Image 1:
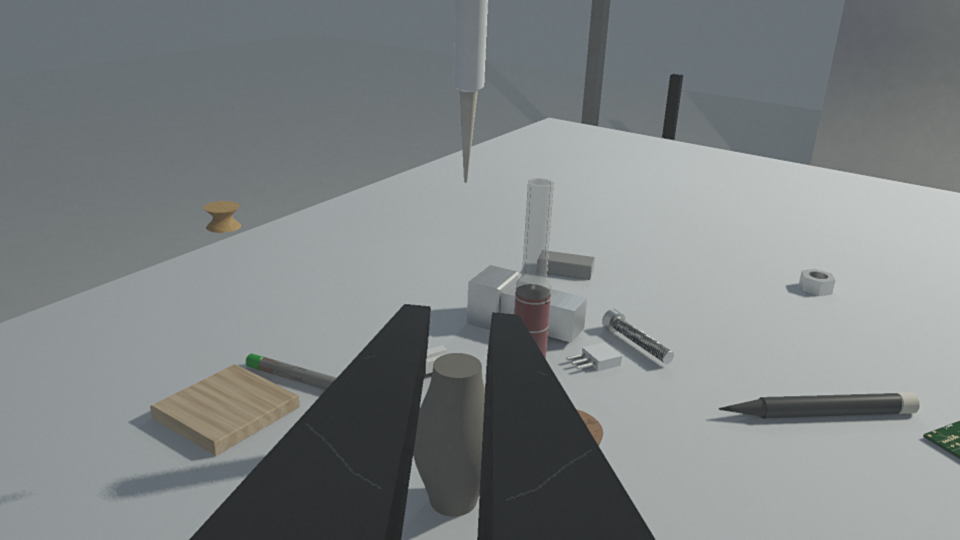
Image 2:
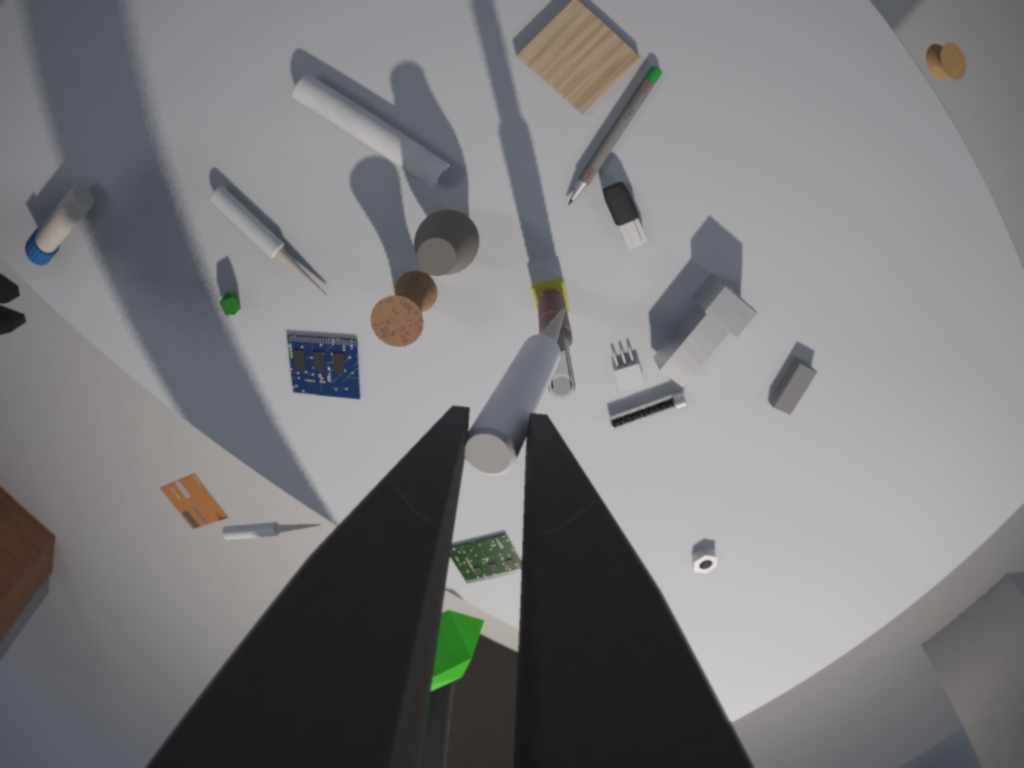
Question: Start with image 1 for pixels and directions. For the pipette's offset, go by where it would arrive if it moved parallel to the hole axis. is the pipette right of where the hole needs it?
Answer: no

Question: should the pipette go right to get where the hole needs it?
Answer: yes

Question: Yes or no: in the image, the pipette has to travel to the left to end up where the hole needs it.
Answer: No

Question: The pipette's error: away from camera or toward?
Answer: Toward the camera.

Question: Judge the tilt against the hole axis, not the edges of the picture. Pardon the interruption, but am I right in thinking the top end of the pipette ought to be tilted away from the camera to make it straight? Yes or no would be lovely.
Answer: Yes

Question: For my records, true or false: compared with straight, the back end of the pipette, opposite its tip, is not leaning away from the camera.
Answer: True
